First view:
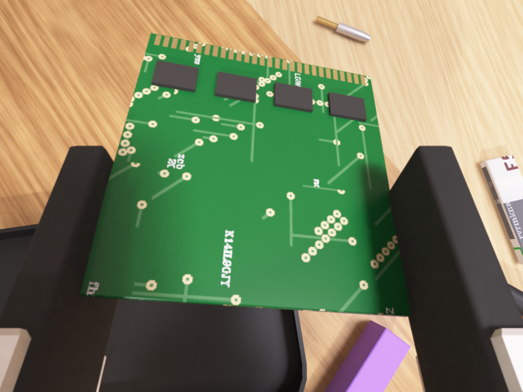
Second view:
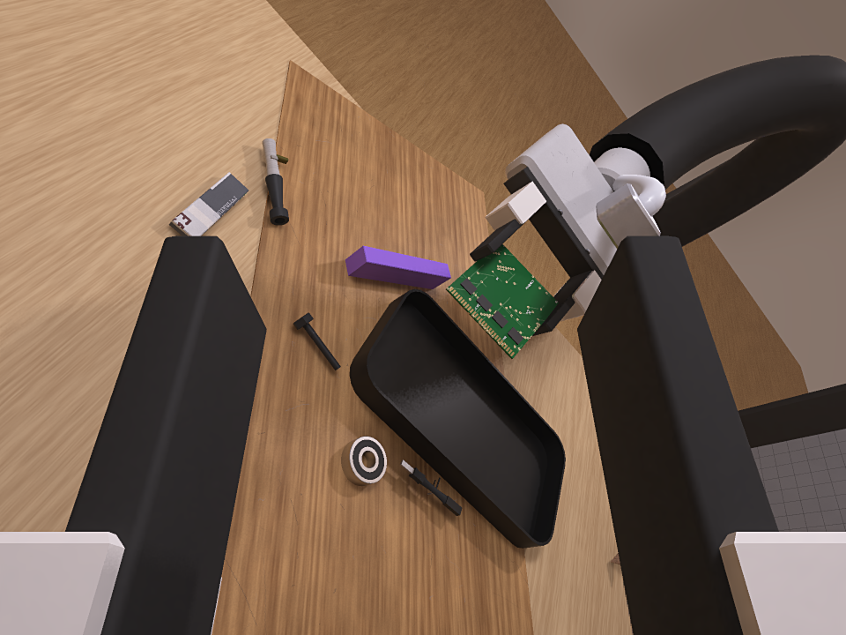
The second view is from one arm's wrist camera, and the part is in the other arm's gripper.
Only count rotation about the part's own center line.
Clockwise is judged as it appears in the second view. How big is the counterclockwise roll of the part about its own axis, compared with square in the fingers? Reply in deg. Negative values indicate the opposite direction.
+12
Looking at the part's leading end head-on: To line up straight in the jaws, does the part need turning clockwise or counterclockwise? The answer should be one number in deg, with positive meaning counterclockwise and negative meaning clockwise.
-12
